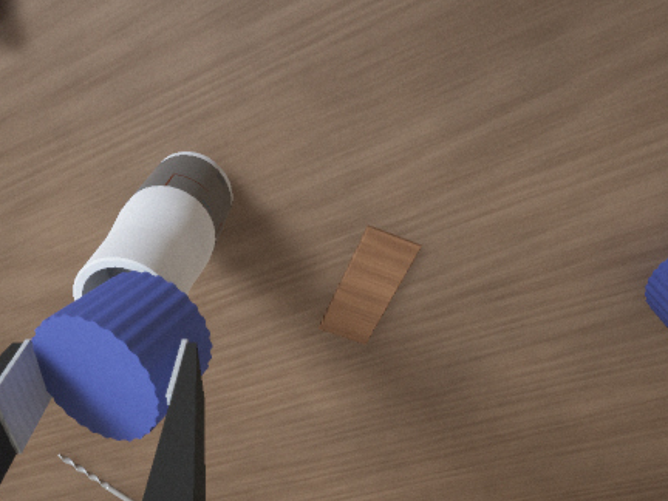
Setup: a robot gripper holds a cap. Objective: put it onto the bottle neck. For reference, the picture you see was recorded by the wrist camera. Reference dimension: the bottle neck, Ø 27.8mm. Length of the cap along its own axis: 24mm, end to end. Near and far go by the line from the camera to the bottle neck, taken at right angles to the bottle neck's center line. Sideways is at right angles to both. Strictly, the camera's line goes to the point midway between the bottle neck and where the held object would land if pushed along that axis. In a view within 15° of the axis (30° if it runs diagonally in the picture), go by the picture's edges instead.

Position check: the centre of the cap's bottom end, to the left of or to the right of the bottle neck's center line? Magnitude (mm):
10 mm right
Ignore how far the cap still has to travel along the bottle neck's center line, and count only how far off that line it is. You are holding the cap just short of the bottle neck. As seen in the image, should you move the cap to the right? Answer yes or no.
No
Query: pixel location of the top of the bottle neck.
[124, 305]
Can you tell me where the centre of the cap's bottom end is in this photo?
[154, 331]
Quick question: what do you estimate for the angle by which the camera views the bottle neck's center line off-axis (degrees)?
39
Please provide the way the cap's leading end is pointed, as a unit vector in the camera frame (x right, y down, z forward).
[0.36, -0.50, 0.78]
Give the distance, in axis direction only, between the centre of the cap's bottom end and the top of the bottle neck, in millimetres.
8
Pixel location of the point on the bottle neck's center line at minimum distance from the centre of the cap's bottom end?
[114, 322]
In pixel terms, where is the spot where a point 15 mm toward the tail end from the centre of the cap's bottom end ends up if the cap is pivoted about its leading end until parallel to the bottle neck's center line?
[136, 368]
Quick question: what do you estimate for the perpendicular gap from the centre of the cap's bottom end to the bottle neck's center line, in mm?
10
